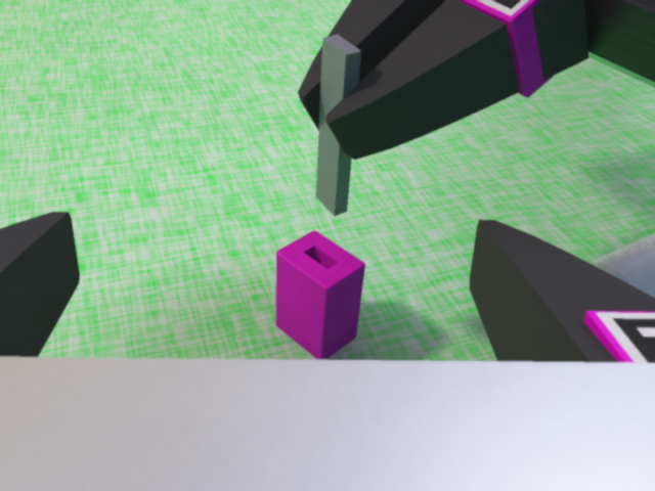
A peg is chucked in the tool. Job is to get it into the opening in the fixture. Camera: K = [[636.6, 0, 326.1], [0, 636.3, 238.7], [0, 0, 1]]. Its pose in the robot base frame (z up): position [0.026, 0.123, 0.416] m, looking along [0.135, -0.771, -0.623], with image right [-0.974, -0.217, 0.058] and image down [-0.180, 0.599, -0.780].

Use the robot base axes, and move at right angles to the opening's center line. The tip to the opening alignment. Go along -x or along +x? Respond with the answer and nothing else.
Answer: +x
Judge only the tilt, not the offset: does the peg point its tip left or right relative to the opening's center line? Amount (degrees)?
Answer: 0.5° right
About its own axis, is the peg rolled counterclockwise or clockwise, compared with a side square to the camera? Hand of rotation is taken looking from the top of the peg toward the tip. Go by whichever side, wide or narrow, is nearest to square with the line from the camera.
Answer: Counterclockwise
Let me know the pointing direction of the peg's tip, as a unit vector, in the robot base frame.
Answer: [0.00, -0.06, -1.00]
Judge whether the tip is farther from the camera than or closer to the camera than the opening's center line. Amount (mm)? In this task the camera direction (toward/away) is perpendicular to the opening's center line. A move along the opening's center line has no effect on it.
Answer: 2.3 mm farther
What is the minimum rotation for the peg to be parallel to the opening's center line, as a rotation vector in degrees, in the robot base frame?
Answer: [4, 0, 0]
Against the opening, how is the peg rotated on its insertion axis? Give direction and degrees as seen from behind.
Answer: Clockwise 12.8°
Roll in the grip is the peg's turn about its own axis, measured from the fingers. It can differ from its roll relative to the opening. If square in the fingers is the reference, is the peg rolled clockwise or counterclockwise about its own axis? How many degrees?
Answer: 0.0°
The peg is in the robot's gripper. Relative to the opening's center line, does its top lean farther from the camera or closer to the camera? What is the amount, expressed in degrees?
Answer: 3.7° closer
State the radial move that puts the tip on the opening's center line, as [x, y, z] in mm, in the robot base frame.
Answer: [1.4, 2.6, 0.0]
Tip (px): (331, 204)
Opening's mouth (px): (320, 257)
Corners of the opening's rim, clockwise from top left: (303, 252), (314, 245), (338, 262), (327, 269)
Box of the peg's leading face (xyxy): [315, 192, 347, 216]
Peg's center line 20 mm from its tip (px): (335, 143)
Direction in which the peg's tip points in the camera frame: [-0.05, 0.74, 0.67]
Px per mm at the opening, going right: 3.4
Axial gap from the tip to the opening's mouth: 17.5 mm
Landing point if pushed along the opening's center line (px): (327, 252)
